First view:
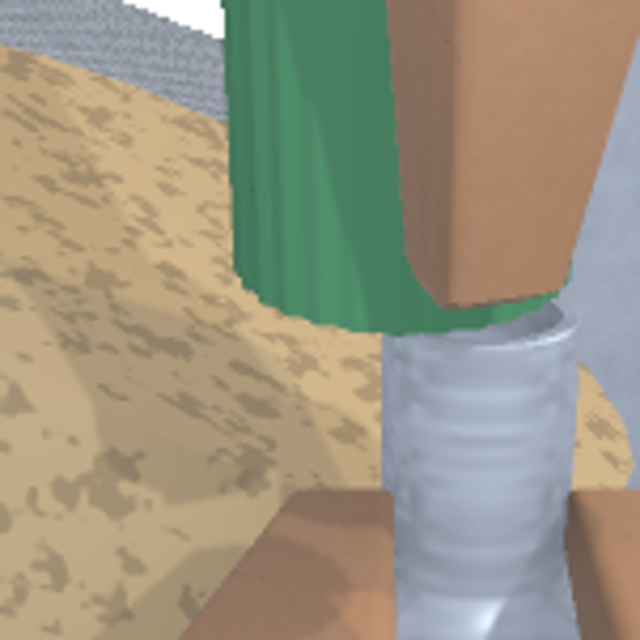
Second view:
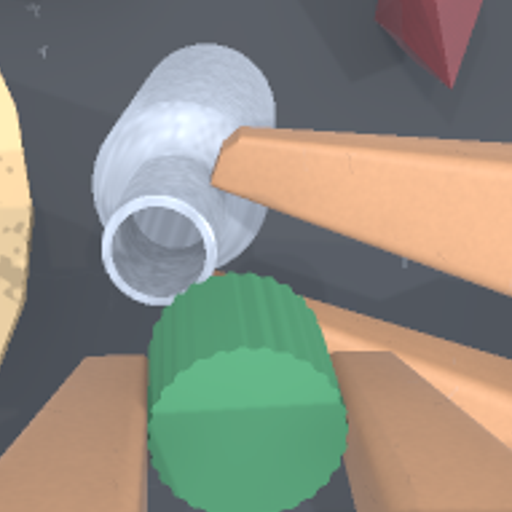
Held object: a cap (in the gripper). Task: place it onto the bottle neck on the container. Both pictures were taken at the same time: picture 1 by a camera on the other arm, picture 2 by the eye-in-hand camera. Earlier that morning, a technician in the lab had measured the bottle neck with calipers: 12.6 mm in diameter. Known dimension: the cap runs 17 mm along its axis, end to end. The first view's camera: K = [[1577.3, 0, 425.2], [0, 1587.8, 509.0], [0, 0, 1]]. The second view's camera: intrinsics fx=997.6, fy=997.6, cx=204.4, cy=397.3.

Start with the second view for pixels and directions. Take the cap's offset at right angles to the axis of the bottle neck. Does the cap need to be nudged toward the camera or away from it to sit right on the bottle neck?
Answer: Toward it
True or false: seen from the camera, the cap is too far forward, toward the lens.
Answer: False
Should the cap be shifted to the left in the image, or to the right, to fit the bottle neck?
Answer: It should be shifted to the left.
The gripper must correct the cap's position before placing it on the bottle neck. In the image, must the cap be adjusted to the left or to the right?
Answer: To the left
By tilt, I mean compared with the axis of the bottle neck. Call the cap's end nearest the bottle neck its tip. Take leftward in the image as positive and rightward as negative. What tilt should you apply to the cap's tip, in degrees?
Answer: -6.8°
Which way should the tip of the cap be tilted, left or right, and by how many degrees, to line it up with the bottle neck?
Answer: Right, 6.8 degrees
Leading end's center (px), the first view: (402, 262)
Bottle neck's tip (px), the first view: (482, 312)
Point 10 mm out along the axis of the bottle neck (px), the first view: (486, 153)
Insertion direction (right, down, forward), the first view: [-0.01, 0.90, 0.43]
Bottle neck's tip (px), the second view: (158, 252)
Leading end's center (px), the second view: (236, 353)
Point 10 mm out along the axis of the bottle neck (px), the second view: (146, 287)
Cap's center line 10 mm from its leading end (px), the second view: (243, 400)
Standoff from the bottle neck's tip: 0.7 cm
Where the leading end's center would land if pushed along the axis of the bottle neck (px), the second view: (239, 328)
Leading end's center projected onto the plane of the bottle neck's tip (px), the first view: (402, 375)
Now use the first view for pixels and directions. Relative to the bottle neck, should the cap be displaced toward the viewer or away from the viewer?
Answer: Away from the viewer
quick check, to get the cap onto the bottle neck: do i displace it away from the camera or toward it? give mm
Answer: away from the camera, 11 mm
